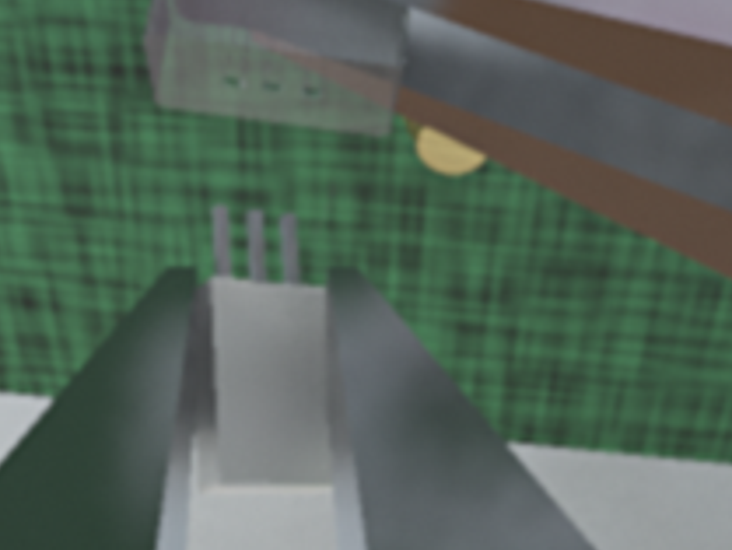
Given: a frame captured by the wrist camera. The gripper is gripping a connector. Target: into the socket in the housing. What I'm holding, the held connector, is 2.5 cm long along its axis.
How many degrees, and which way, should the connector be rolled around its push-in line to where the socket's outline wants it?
28° counterclockwise.
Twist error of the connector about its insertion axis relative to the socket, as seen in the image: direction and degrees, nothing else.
clockwise 28°
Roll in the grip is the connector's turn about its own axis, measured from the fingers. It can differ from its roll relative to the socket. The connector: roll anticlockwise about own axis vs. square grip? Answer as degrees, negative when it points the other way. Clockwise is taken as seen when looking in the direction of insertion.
-27
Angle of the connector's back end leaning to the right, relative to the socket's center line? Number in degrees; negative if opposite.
12
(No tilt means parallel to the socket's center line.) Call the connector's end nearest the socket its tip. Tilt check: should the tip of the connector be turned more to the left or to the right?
right
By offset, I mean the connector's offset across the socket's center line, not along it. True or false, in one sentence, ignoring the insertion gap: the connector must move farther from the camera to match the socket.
False, it must not move farther from the camera.
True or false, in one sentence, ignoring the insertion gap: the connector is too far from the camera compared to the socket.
True, it is too far from the camera.
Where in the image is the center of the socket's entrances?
[272, 87]
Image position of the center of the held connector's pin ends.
[254, 211]
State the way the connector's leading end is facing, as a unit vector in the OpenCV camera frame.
[-0.06, -0.92, 0.38]
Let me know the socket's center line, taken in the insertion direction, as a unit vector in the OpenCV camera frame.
[0.14, -0.92, 0.37]
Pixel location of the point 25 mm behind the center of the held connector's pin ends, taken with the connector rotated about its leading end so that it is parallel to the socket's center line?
[210, 485]
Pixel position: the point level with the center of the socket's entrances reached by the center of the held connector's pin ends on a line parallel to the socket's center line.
[267, 131]
